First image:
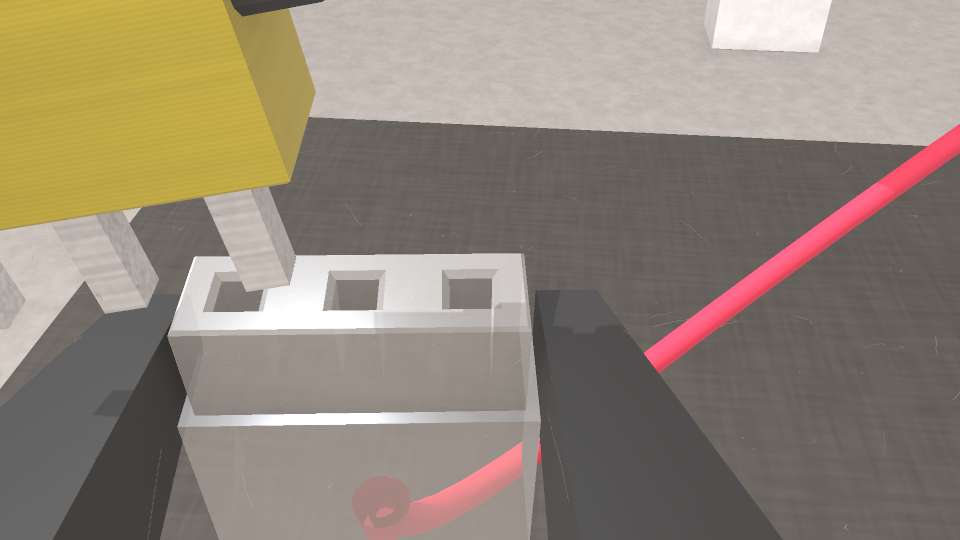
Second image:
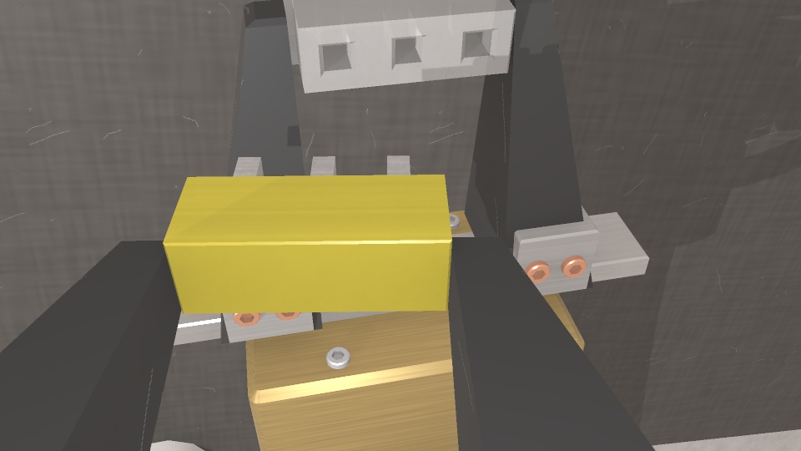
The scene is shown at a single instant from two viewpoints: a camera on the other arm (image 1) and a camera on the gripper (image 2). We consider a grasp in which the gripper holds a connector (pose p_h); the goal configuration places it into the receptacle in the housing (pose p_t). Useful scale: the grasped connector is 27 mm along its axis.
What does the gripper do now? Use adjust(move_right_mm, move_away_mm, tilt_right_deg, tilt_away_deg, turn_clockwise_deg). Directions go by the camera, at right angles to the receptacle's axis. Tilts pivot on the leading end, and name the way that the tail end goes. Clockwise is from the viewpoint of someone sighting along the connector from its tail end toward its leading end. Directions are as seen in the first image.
adjust(19.4, 6.8, 9, -7, 0)
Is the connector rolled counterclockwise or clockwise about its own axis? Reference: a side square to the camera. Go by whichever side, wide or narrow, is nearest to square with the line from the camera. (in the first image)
clockwise
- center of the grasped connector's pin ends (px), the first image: (132, 296)
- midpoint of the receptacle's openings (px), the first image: (355, 289)
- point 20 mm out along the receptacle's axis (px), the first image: (335, 123)
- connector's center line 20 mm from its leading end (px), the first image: (7, 76)
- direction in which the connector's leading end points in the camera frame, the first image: [0.17, 0.77, 0.61]
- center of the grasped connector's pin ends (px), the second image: (324, 165)
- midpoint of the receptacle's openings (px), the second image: (409, 53)
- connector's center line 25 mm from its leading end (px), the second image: (312, 269)
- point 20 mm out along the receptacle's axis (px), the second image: (438, 120)
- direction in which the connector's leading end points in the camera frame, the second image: [-0.02, -0.63, 0.77]
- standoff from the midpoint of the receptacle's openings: 11.4 mm
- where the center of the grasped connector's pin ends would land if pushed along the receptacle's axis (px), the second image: (316, 126)
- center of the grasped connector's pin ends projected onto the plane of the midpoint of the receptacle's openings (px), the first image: (165, 385)
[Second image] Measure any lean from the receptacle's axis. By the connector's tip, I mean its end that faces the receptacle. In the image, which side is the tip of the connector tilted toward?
Right
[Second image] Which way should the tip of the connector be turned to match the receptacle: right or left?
Left
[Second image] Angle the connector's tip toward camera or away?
toward
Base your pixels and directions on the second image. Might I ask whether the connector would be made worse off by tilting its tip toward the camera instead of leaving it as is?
No
